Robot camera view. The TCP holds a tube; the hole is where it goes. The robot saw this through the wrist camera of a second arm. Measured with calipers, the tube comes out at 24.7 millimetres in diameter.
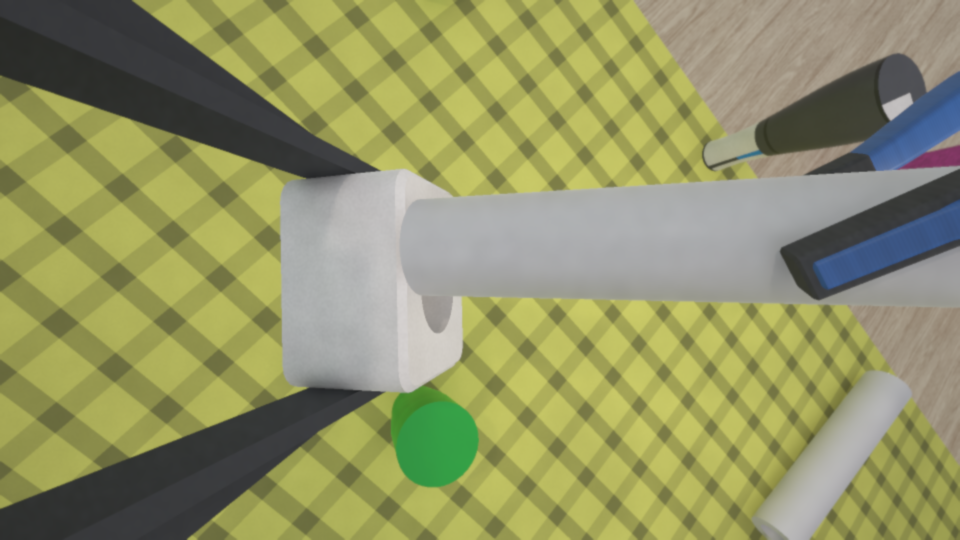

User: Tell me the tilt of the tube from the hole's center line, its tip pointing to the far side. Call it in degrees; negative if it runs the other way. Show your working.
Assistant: If it were straight, the tube would be seen about 67° from end-on
It's seen about 63° from end-on
Its rear end leans 67 - 63 = 4° to the near side, so its tip points to the far side
Answer: 4
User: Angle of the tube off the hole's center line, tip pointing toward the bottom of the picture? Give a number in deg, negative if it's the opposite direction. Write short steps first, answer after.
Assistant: Tip at [423, 247]
50 mm back along its center line: [629, 243]
If it were straight, that would be at [628, 238]
The difference has a component of 6.2 px toward the bottom of the picture
At about 4.49 px/mm, that's 6.2 / 4.49 = 1.4 mm
Its rear end leans asin(1.4 / 50) = 2° that way, so its tip points toward the top of the picture
Answer: -2
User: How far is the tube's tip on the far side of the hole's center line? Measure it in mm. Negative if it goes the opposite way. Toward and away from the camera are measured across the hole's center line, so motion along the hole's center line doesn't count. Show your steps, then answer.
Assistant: Tip at [423, 247], hole at [438, 289]
Gap along the axis ≈ 1.0 mm
Pushed straight in, it lands at [420, 247]
Its miss has a component of 17.1 px to the near side
Scale that way ≈ 1.4 px/mm
Offset = 17.1 / 1.4 = 12.2 mm
Answer: -12.2
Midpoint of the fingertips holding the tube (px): [761, 248]
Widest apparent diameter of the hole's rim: 88 px
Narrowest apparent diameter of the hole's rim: 32 px
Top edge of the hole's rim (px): [437, 245]
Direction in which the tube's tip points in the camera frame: [-0.94, 0.00, 0.33]
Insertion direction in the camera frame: [-0.96, 0.03, 0.27]
